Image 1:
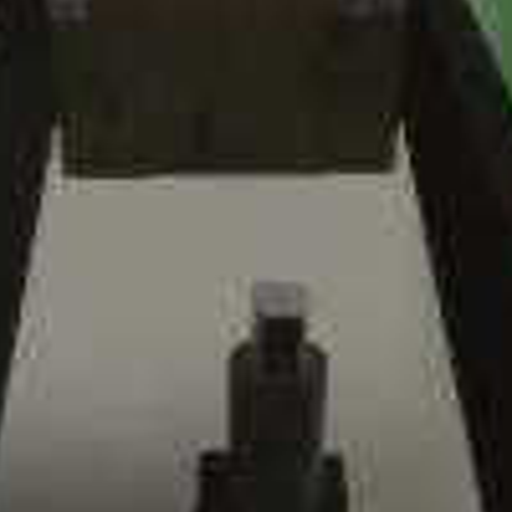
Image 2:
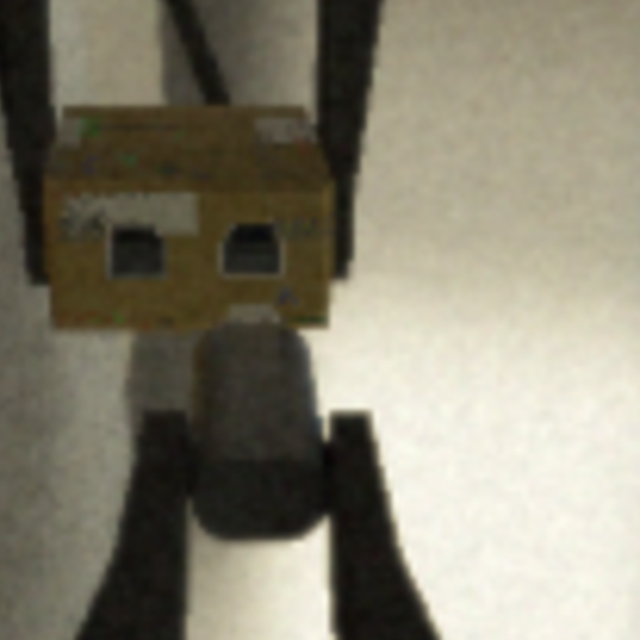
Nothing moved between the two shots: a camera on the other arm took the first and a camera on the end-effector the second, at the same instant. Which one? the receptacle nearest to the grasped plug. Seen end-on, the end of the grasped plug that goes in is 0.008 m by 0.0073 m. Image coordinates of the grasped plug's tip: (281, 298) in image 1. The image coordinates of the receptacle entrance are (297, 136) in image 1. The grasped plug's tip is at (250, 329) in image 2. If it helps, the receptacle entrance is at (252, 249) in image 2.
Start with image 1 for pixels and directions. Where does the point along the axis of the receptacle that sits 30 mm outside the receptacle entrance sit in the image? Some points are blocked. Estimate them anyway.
(294, 309)

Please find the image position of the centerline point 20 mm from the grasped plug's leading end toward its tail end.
(276, 399)

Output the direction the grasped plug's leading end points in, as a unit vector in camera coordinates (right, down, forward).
[0.03, -0.89, -0.45]

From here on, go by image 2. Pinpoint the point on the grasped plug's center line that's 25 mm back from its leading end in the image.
(254, 401)

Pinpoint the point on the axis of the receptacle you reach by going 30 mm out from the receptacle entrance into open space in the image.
(263, 315)

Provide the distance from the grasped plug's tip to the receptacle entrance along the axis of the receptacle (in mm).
30 mm

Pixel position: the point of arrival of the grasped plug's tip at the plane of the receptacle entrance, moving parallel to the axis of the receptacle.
(240, 262)

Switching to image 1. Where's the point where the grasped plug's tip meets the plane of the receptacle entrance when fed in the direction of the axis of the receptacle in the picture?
(283, 128)

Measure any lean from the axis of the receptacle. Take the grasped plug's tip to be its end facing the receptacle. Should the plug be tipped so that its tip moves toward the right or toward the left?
Its tip should move toward the left.

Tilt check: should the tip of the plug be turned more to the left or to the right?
left

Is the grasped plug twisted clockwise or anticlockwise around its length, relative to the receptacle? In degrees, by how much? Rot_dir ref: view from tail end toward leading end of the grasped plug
Hard to tell from this view: somewhere between 12.0 degrees clockwise and 17.0 degrees anticlockwise. A closer look or another angle would help.

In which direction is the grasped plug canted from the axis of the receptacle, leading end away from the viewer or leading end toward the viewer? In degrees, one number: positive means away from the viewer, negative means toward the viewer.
0.0
